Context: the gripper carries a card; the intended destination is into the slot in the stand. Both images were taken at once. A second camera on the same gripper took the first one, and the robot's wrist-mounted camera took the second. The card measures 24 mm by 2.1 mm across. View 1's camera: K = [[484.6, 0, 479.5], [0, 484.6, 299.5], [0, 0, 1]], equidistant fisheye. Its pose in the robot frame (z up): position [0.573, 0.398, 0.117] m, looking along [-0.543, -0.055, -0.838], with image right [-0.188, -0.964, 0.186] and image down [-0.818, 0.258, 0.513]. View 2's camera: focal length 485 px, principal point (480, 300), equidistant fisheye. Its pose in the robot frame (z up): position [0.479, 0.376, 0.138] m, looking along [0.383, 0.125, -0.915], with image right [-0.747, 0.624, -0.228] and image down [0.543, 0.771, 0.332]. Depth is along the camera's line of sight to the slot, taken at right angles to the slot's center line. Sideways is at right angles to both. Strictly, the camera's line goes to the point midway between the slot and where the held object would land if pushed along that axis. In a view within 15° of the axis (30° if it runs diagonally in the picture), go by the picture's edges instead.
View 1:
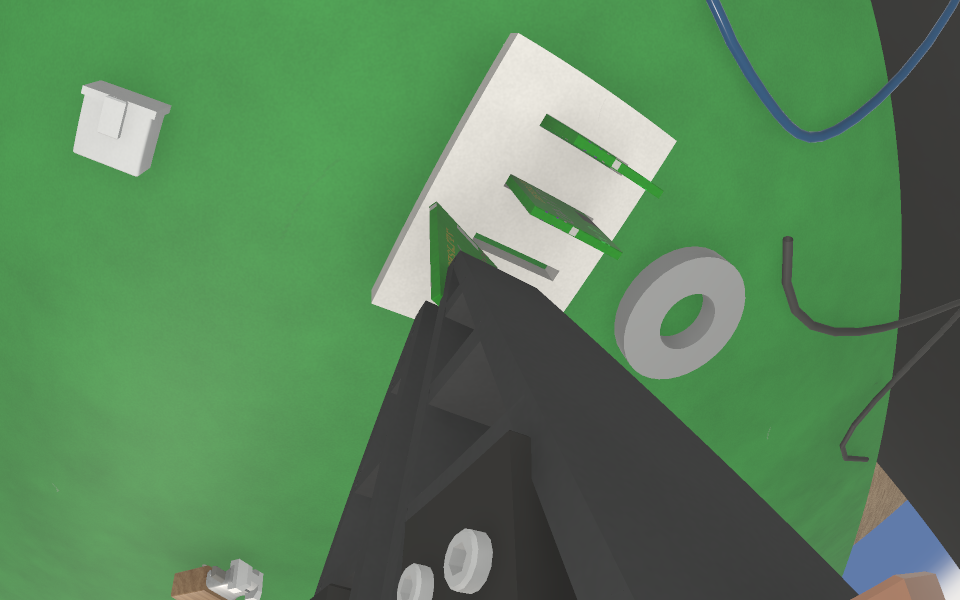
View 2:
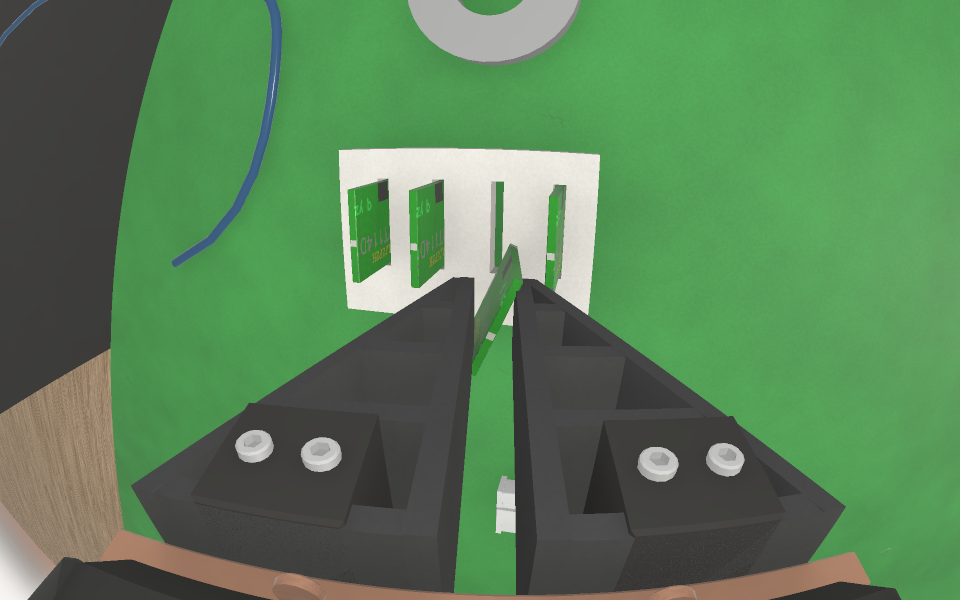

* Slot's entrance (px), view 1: (516, 257)
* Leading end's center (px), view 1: (464, 237)
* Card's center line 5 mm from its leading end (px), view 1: (466, 249)
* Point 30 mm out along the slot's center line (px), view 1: (554, 324)
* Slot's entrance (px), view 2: (496, 228)
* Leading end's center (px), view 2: (494, 283)
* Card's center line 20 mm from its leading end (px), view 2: (494, 309)
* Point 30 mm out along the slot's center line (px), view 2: (468, 256)
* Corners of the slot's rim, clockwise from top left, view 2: (491, 181), (503, 181), (501, 274), (489, 273)
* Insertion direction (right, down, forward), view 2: [0.23, -0.33, 0.92]
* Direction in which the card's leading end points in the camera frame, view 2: [0.04, -0.34, 0.94]
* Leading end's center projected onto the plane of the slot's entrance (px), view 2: (495, 281)
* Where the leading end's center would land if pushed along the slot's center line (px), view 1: (463, 235)
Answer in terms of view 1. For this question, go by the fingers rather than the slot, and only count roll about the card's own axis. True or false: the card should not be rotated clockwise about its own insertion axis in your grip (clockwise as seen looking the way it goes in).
True
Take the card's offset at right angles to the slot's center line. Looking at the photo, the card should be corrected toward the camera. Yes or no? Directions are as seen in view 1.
No
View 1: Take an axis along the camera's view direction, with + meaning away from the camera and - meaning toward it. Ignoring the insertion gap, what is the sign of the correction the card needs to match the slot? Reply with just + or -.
+
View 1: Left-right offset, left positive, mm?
9.0 mm
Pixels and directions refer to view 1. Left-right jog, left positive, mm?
-9.0 mm
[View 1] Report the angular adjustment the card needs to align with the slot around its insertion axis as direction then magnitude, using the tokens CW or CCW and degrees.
CCW 23
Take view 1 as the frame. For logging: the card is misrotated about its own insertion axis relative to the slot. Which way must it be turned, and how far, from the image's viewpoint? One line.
counterclockwise 23 degrees
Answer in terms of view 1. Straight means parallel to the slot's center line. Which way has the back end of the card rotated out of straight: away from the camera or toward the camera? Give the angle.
Away from the camera, 7°
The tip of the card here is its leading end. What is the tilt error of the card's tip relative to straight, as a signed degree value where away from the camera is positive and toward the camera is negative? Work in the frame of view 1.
-7°
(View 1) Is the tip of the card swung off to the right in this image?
Yes.
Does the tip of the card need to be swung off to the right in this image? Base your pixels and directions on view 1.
No.
